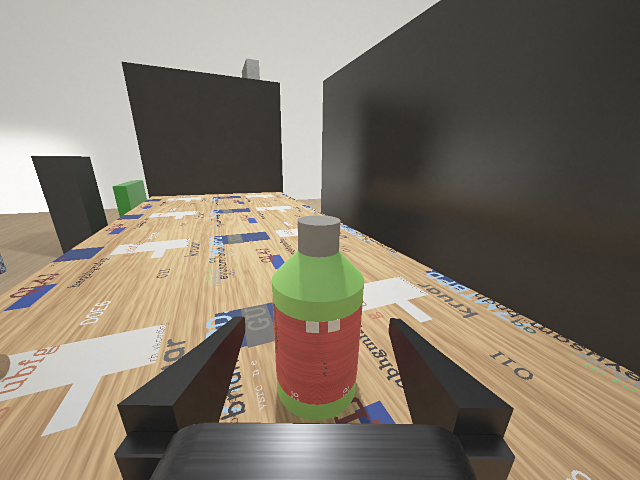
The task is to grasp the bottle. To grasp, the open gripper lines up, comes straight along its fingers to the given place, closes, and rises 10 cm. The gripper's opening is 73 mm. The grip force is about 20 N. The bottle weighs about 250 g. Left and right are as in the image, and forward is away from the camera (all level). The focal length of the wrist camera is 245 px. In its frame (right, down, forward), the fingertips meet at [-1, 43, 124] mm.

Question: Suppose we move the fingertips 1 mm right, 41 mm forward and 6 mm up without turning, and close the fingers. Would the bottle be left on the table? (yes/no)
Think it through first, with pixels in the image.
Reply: Open fingertips: [263, 276] and [374, 277]
Their height above the table: 102 mm
Way in: clear.
The fingers overlap it by 20 mm from their tips.
They meet a corner or a slope.
That's too steep for friction to hold.
Answer: yes

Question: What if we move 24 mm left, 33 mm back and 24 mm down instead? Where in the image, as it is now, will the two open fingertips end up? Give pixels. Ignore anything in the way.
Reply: [166, 423] and [345, 425]

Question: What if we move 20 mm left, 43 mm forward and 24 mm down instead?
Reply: [237, 312] and [340, 313]
